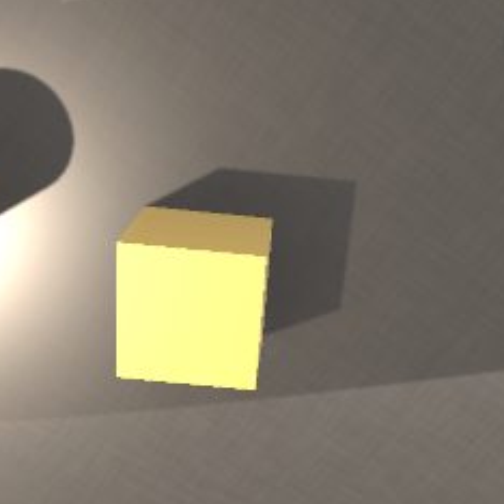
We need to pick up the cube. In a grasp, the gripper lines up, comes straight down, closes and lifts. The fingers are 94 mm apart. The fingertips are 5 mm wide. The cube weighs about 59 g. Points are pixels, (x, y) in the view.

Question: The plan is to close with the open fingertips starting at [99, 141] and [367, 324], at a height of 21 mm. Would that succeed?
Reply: No.
